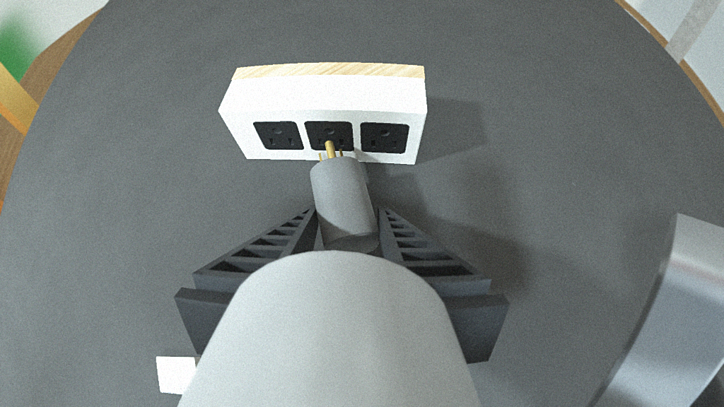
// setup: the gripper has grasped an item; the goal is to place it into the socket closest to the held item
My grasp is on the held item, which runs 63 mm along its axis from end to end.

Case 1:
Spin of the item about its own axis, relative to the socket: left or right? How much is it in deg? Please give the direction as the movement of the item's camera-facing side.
2° right

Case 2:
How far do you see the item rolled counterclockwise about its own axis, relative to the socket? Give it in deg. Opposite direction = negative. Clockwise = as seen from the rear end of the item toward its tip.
-2

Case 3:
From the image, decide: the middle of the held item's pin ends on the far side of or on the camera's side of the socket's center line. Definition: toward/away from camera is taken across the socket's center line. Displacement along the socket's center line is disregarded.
far side

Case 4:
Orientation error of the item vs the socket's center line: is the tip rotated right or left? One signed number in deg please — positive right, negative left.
-17

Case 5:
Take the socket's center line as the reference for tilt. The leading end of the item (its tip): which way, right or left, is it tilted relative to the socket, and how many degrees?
Left, 17°

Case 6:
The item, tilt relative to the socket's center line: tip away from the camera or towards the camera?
away

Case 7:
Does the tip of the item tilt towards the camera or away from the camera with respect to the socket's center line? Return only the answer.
away

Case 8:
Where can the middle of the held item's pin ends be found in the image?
[329, 148]

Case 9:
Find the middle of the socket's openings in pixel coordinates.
[330, 137]

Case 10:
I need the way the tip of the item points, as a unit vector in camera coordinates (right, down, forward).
[-0.24, -0.88, 0.41]

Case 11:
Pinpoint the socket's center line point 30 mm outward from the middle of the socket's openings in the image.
[323, 181]

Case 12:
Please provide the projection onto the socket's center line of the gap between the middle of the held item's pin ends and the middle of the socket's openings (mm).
5.6

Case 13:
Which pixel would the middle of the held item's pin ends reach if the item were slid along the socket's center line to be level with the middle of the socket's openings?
[330, 140]

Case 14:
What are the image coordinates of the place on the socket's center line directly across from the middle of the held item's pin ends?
[329, 144]
